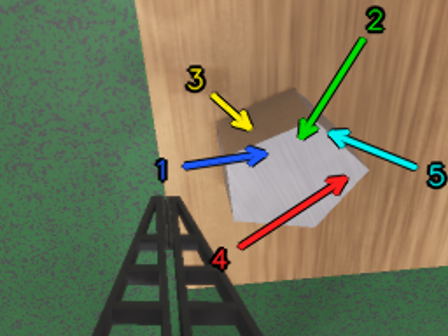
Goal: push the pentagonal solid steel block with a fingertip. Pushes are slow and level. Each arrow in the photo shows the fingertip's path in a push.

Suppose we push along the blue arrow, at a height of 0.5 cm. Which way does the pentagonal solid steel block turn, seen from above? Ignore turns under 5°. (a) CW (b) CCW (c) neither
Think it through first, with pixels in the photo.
The push goes from (185, 166) to (263, 153).
In the photo, it goes mostly right.
The center of mass is at (282, 162). Projected to the push's height, it's at (277, 151).
The push's line passes through the center of mass.
Pushing right, through the center of mass, slides it with almost no turn.
Answer: c
